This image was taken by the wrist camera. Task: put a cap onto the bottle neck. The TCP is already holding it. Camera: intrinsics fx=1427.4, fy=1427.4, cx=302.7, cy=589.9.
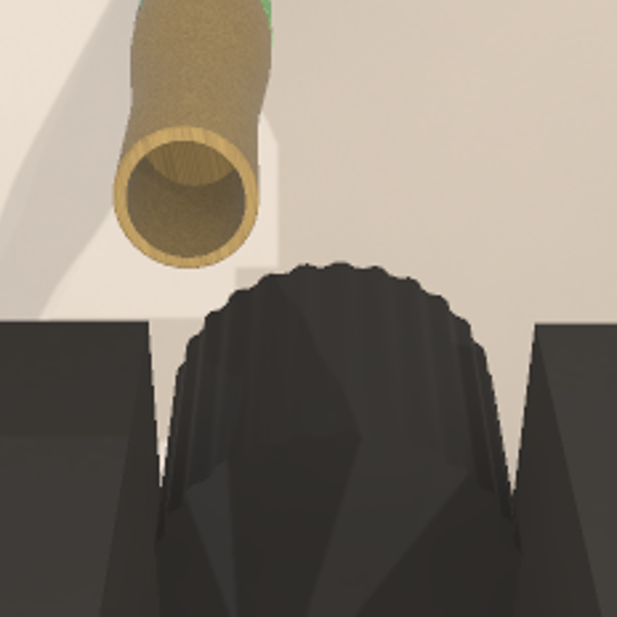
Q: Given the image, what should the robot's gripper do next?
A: Tilt the cap's back end 6° toward the viewer, pivoting on its leading end. Move the cap 10 mm to the left and 3 mm away from the viewer. Then guide it straight on.
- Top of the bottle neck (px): (185, 200)
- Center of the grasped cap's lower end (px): (333, 405)
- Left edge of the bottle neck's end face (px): (112, 199)
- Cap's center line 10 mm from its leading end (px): (335, 515)
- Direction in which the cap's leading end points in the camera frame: [0.00, -0.66, 0.75]
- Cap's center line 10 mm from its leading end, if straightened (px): (342, 497)
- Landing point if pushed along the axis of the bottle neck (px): (308, 164)
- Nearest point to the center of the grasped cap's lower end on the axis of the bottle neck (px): (159, 452)
